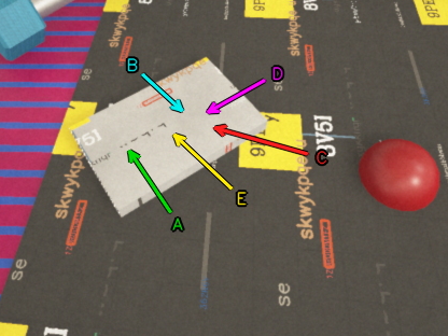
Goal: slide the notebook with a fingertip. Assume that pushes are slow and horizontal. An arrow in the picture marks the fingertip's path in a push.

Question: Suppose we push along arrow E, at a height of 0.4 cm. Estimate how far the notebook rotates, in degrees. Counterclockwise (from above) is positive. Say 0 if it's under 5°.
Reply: 0
